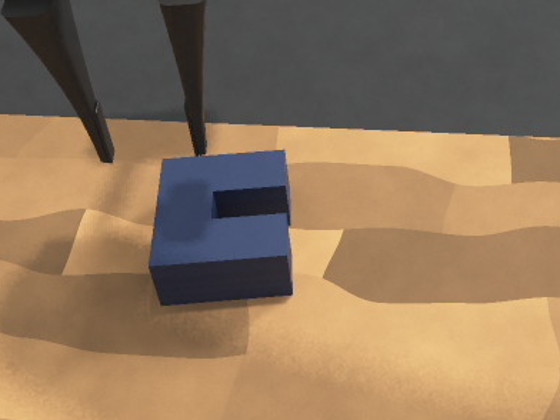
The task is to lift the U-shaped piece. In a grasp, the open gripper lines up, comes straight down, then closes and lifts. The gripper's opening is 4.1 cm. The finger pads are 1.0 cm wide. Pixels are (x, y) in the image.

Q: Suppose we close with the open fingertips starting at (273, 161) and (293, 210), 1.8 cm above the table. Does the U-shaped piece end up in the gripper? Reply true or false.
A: true
